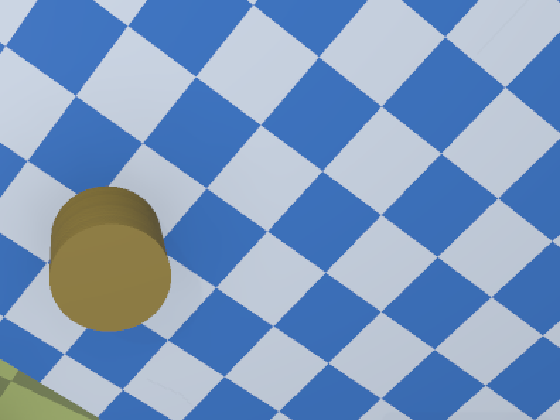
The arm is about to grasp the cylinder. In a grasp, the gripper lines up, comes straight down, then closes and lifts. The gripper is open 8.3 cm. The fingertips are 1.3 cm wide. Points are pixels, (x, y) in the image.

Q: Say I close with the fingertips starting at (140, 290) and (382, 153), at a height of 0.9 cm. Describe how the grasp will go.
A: A finger hits the cylinder on the way in.
